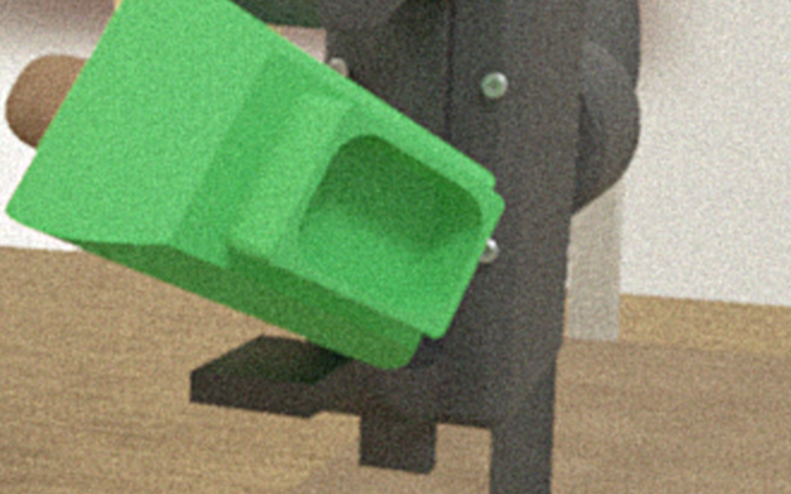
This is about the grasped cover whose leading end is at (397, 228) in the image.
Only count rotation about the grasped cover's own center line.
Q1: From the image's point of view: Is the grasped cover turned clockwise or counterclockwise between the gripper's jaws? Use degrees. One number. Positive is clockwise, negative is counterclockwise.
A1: 28
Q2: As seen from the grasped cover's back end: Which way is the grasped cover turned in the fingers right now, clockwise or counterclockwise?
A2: Counterclockwise
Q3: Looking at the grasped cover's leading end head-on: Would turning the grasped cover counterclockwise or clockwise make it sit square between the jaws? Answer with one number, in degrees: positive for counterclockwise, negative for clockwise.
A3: 28
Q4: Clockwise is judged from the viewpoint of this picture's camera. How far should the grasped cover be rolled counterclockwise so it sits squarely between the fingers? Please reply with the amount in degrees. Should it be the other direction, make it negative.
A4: 28
